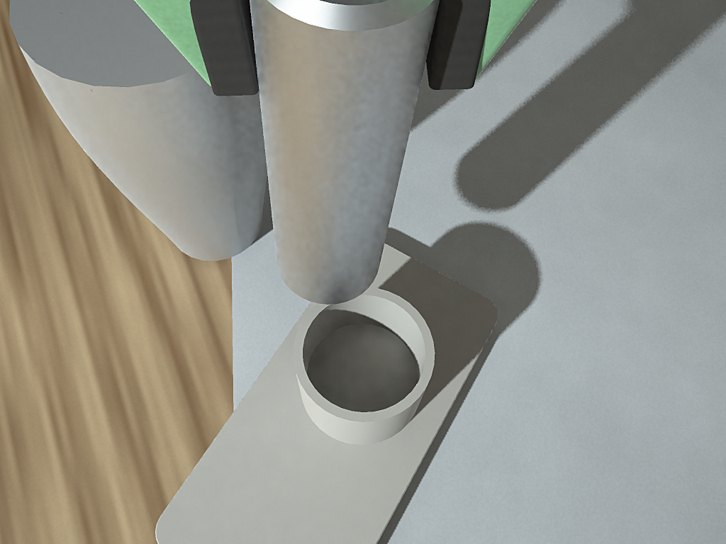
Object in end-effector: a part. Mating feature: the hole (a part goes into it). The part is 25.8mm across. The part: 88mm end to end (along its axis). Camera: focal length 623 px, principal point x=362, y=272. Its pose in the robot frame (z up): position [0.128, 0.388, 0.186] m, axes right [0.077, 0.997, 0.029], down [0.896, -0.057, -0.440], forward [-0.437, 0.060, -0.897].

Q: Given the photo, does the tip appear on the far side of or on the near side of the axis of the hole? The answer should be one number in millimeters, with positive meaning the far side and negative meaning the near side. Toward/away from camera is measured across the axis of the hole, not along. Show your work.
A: Tip at x=328, y=260, hole at x=364, y=351
Gap along the axis ≈ 10.6 mm
Pushed straight in, it lands at x=329, y=278
Its miss has a component of 72.2 px to the far side
Scale that way ≈ 3.56 px/mm
Offset = 72.2 / 3.56 = 20.3 mm
Final answer: +20.3
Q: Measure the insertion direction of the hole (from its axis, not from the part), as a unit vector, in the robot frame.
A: [0.00, 0.00, -1.00]
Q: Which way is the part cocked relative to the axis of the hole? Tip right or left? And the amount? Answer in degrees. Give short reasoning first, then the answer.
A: Tip at x=328, y=260
50 mm back along its center line: x=335, y=134
If it were straight, that would be at x=322, y=134
The difference has a component of 13.4 px right
At about 5.55 px/mm, that's 13.4 / 5.55 = 2.4 mm
Its back end leans asin(2.4 / 50) = 3° that way, so its tip points left
Final answer: Left, 3°
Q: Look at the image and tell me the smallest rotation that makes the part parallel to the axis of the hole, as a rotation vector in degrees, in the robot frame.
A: [3, 0, 0]
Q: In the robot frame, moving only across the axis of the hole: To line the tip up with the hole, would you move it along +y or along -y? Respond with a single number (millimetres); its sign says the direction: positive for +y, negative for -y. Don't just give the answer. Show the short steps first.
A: Move right ≈ 9.4 mm, along [0.08, 1.00, 0.00]
Move to the far side ≈ -20.3 mm, along [-1.00, 0.08, 0.00]
y: 9.4 × 1.0 + -20.3 × 0.08 = 7.8 mm
Final answer: +7.8
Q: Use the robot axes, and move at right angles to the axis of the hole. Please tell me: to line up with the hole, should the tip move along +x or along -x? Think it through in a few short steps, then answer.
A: Move right ≈ 9.4 mm, along [0.08, 1.00, 0.00]
Move to the far side ≈ -20.3 mm, along [-1.00, 0.08, 0.00]
x: 9.4 × 0.08 + -20.3 × -1.0 = 21.1 mm
Final answer: +x
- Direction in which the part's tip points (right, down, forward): [-0.08, 0.44, 0.90]
